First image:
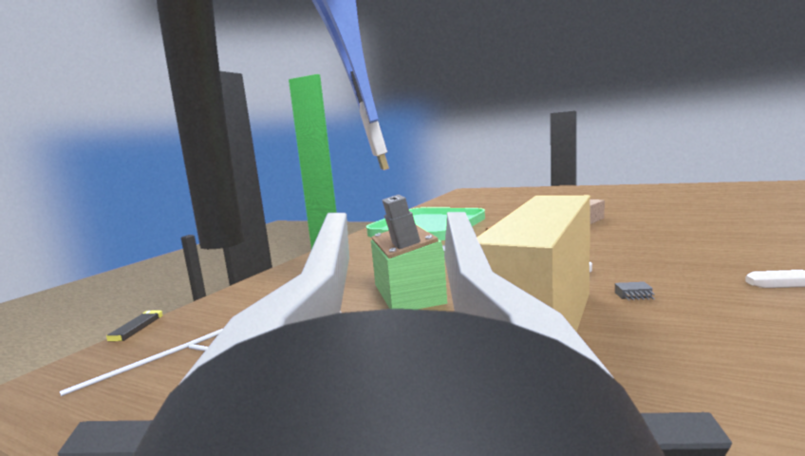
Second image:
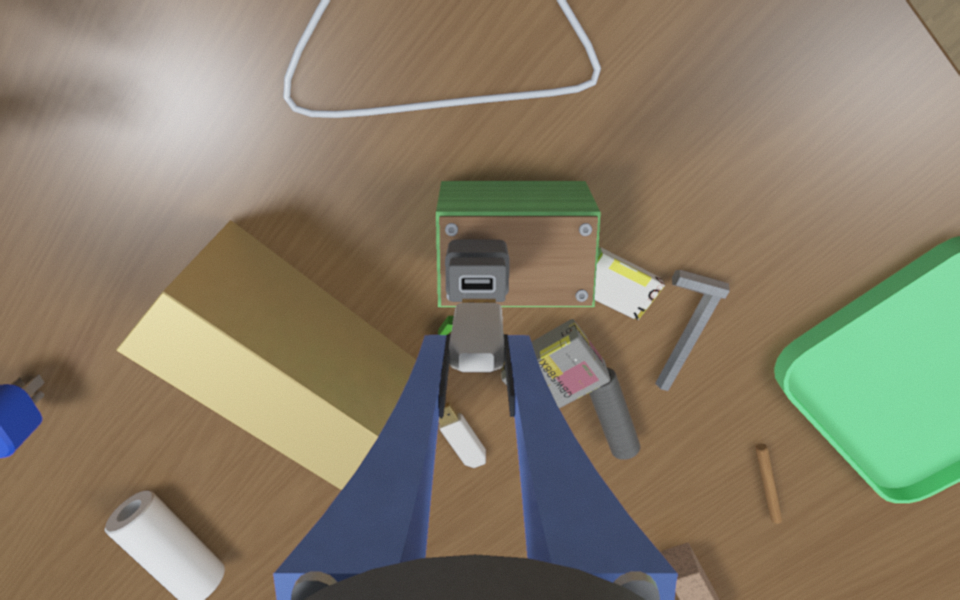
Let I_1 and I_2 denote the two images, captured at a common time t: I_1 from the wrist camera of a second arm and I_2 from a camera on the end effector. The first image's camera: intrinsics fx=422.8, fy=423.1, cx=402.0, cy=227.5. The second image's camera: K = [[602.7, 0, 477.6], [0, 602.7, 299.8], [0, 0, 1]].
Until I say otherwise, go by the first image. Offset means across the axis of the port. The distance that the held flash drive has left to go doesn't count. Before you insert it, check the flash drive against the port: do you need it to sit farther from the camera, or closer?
Closer
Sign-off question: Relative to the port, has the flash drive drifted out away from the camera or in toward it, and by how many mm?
Out away from the camera, 0.7 mm
